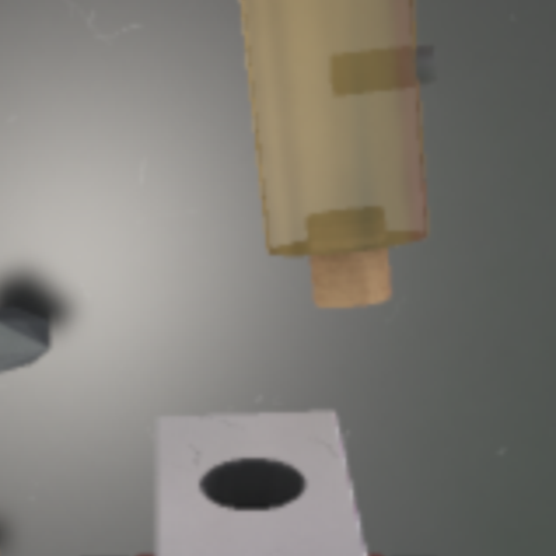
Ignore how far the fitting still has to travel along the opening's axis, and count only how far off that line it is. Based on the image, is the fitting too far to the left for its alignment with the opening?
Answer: No
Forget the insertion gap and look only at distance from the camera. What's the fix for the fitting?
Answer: Move it toward the camera.
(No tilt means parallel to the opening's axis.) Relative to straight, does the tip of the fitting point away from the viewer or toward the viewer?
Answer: toward
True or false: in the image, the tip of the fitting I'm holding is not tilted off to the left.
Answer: True
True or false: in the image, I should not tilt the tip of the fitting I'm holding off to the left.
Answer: False
